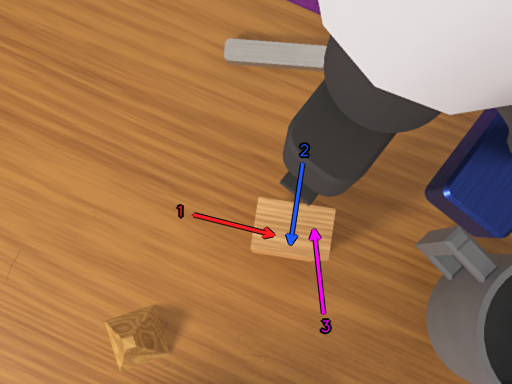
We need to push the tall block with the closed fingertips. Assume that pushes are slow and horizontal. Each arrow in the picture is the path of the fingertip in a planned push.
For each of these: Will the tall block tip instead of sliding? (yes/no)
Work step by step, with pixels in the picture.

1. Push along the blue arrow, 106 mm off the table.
Center of mass: (287, 233)
Path: (302, 163) to (290, 243)
The push is 106 mm up, and the edge of the base is 12 mm past the center of mass.
Tipping takes table friction over about 0.1, and most tables have more.
Answer: yes
